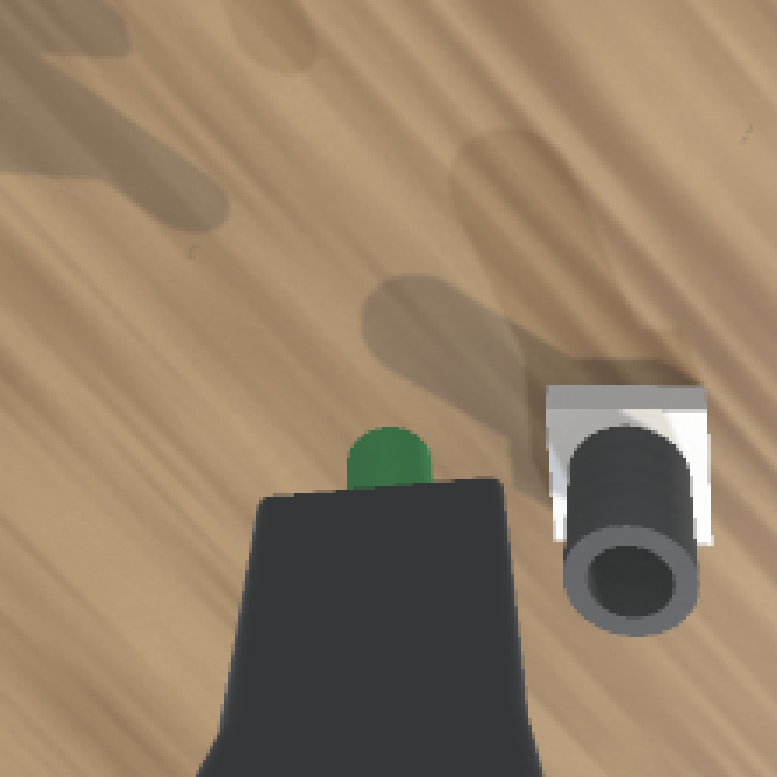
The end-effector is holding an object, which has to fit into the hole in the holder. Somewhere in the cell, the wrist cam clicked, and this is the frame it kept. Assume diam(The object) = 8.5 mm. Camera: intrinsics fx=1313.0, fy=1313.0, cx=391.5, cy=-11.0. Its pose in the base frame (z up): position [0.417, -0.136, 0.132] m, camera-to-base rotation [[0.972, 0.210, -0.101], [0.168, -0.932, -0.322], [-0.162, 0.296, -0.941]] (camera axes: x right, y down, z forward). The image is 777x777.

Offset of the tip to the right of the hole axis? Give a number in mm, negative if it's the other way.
-25.2
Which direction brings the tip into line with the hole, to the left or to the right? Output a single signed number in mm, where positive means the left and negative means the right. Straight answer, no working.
-25.2
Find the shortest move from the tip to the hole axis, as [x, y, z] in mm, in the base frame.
[26.2, -8.2, 0.0]
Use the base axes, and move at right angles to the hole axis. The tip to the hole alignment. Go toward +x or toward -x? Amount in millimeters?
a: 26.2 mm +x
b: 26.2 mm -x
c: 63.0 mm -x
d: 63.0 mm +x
a
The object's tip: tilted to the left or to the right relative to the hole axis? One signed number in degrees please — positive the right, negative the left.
-11
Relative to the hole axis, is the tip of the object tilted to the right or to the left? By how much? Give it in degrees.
11 deg left
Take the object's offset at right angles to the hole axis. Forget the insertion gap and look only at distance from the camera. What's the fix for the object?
Move it away from the camera.
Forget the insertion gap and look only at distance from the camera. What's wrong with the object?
Too close to the camera.
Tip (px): [389, 463]
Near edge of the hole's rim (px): [635, 546]
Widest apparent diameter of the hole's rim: 89 px
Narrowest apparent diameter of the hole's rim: 70 px
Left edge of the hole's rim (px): [586, 574]
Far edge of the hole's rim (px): [625, 616]
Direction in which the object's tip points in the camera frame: [-0.04, -0.28, 0.96]
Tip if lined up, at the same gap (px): [630, 595]
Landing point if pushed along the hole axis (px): [392, 451]
